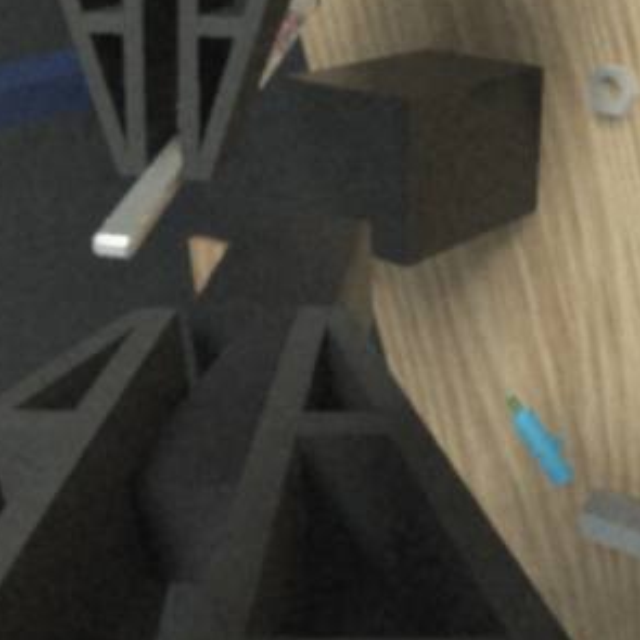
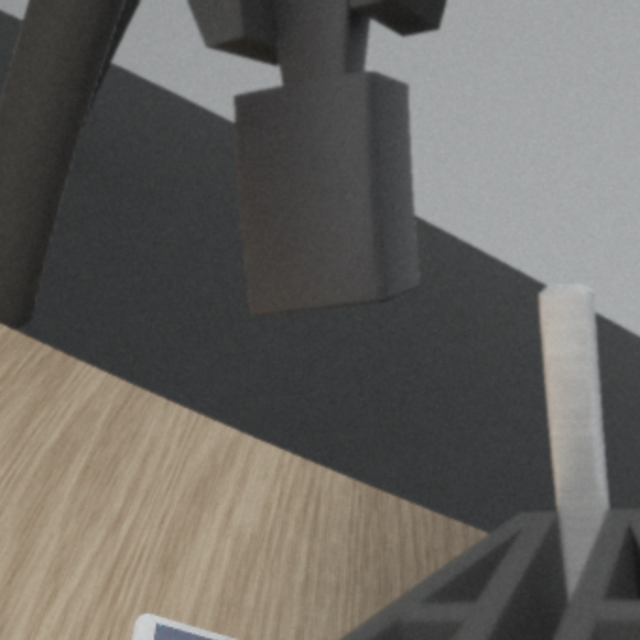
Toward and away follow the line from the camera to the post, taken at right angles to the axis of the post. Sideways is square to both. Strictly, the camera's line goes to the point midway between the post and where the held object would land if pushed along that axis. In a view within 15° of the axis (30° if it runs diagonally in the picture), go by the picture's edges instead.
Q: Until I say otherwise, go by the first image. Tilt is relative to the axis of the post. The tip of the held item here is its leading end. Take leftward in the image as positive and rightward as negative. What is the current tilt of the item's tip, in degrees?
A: -2°
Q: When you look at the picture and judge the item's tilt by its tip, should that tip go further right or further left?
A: The tip should go further left.
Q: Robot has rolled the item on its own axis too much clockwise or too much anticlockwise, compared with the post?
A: anticlockwise
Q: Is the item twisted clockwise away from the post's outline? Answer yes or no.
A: No
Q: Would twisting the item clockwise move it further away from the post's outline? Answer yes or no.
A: No
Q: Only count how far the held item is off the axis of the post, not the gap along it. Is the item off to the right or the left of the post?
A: It's off to the right.
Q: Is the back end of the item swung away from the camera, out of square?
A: No
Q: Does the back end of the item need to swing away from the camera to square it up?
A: Yes
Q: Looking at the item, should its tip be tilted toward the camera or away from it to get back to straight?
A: toward
